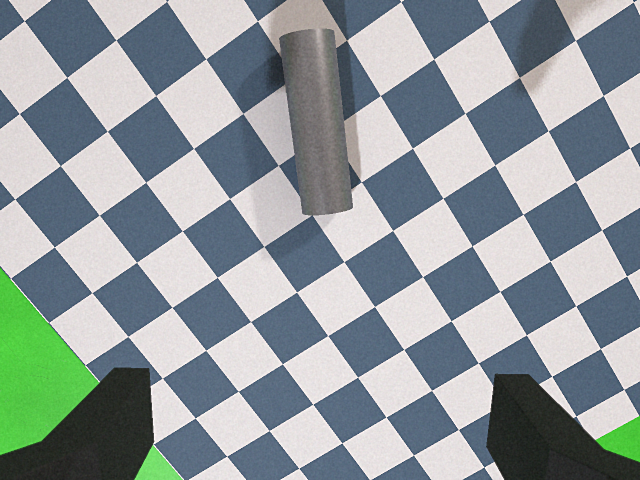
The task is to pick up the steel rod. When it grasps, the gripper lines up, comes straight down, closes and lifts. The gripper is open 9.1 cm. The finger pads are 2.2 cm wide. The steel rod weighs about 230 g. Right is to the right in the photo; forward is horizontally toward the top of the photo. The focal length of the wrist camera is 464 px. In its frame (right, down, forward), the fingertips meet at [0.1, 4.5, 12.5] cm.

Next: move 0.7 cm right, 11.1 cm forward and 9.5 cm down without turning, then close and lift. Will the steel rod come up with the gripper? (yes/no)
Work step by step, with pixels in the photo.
Open fingertips: [225, 34] and [444, 39]
Their height above the table: 0.9 cm
Way in: clear.
The fingers overlap it by 1.4 cm from their tips.
Width at the pads: 2.2 cm
Once gripped, the pads press on it head-on.
Weight: about 230 g
Center of mass: [317, 126], 3.3 cm horizontally from the middle of where it's gripped
The pads can hold that.
Answer: yes

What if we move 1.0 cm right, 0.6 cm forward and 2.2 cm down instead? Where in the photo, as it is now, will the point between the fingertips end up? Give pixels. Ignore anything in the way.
[354, 351]

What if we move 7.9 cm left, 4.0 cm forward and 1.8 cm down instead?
[46, 249]

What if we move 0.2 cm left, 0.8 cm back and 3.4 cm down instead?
[314, 371]

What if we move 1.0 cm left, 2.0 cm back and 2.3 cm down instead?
[290, 421]

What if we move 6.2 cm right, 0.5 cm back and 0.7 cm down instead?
[538, 409]

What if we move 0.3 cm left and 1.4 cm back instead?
[310, 453]

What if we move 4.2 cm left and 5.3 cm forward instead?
[148, 212]

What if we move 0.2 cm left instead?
[314, 408]
